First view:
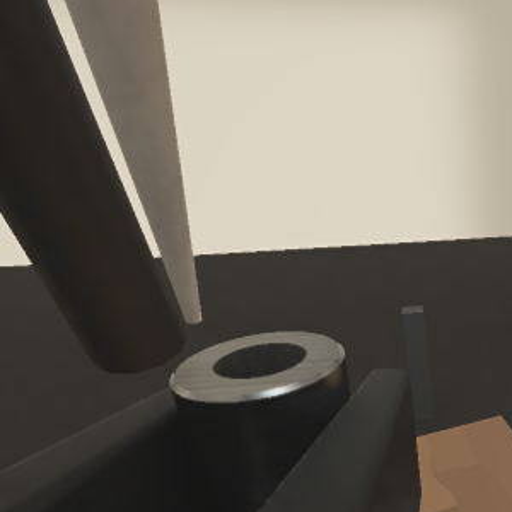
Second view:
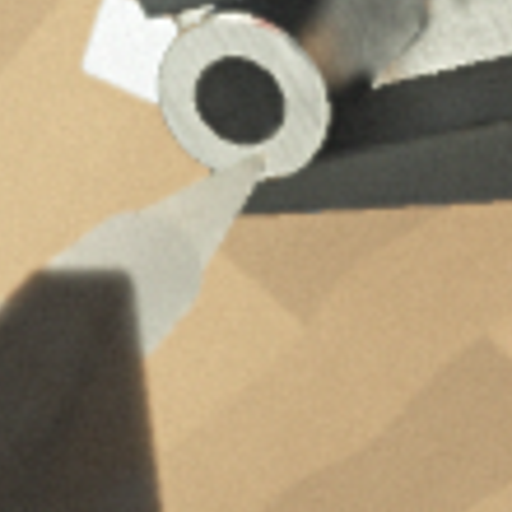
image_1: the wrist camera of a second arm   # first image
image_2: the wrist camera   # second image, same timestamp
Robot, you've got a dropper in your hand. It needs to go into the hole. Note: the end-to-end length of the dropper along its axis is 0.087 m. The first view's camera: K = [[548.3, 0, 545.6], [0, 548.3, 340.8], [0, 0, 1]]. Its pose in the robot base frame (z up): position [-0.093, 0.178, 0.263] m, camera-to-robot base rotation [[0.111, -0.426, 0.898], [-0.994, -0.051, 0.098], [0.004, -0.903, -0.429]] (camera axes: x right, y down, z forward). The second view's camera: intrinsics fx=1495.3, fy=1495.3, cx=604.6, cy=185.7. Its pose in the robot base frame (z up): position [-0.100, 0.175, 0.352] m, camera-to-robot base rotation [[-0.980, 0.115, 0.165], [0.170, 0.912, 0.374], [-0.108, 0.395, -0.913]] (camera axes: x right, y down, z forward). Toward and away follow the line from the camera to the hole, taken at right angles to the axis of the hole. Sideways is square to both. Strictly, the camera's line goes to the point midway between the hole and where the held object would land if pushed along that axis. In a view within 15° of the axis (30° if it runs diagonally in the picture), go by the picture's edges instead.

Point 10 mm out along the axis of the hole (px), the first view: (238, 255)
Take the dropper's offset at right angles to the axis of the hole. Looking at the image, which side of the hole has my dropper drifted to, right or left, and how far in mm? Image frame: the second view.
Right, 3.6 mm
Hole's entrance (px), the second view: (239, 101)
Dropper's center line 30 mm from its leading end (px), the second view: (154, 258)
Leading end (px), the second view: (262, 156)
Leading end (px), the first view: (193, 319)
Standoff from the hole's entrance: 5.0 mm
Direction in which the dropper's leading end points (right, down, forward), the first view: [-0.15, 0.81, 0.56]
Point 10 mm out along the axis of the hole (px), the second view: (191, 147)
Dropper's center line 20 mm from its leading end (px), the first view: (128, 63)
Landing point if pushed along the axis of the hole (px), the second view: (284, 133)
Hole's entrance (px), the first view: (261, 359)
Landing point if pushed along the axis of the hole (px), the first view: (207, 372)
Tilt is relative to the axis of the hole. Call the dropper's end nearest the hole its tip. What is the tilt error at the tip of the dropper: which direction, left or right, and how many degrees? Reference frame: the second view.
Left, 8.5°
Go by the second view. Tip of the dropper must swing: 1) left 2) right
2
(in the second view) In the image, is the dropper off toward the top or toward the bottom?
Bottom
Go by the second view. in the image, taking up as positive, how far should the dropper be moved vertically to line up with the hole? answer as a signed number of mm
+2.6 mm
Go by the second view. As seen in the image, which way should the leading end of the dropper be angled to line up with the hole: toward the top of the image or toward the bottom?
top
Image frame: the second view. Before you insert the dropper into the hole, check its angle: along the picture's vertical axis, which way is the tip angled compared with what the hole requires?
Down
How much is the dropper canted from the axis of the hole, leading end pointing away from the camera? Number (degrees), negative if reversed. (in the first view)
+13.9
